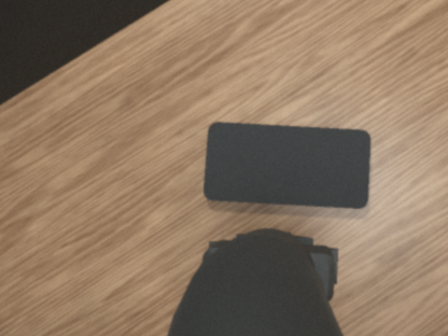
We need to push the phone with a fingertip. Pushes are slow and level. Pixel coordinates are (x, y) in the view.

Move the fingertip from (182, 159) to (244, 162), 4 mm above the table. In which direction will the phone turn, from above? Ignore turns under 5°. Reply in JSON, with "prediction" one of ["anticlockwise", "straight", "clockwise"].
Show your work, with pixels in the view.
In the view, it goes mostly right.
The center of mass is at (287, 164).
The push's line passes through the center of mass.
Pushing right, through the center of mass, slides it with almost no turn.
Answer: {"prediction": "straight"}
